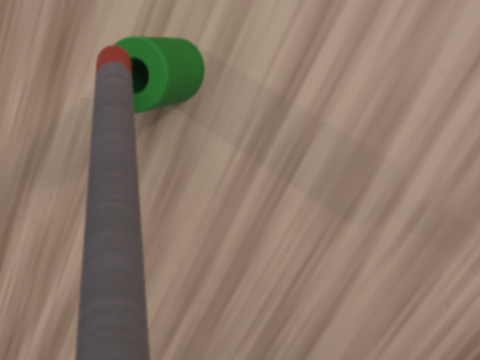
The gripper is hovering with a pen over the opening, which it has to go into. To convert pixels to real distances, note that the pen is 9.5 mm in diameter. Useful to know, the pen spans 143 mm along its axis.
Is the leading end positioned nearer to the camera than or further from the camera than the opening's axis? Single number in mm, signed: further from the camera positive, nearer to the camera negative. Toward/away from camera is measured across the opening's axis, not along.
2.1
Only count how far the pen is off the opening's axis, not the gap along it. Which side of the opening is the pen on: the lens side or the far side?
the far side
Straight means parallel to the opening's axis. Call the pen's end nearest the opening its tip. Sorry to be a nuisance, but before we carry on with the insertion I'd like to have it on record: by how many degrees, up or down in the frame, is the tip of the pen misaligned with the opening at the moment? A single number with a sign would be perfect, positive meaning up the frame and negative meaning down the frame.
+18°
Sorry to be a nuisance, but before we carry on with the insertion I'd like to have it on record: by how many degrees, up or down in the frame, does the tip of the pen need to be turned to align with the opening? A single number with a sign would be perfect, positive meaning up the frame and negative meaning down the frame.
-18°
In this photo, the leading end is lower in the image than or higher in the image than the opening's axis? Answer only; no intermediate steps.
Higher
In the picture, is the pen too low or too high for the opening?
It's too high in the picture.
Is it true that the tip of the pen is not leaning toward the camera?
Yes
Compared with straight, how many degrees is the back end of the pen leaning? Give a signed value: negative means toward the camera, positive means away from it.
-24°
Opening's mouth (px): (133, 75)
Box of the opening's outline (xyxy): [117, 57, 149, 94]
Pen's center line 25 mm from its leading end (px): (113, 96)
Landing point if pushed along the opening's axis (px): (125, 61)
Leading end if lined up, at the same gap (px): (122, 77)
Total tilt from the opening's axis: 30 deg
